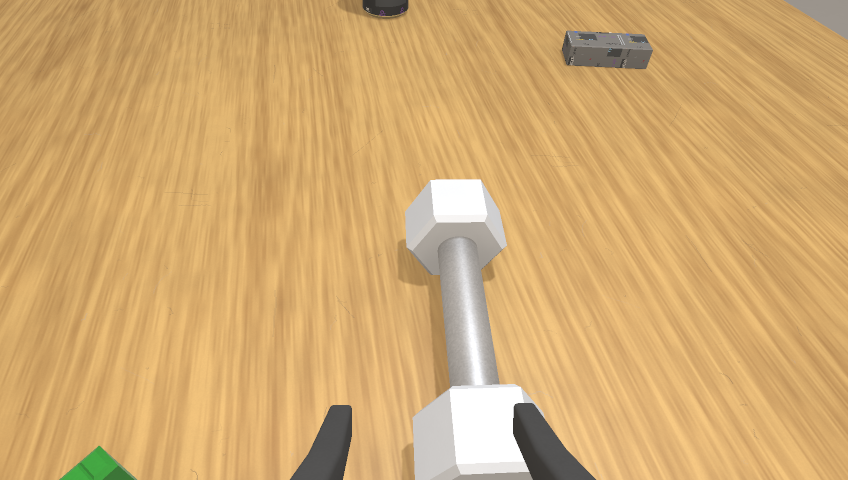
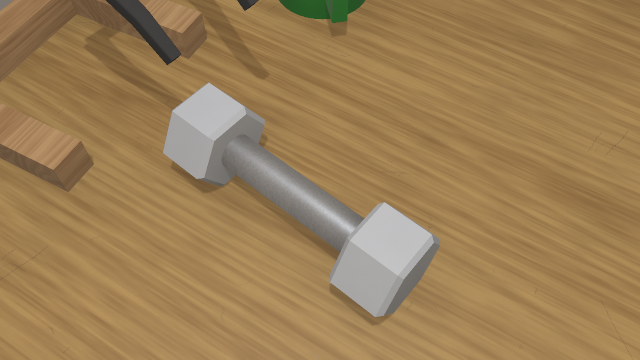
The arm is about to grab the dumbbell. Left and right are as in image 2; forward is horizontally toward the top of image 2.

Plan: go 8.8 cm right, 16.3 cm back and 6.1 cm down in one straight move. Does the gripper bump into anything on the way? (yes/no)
yes
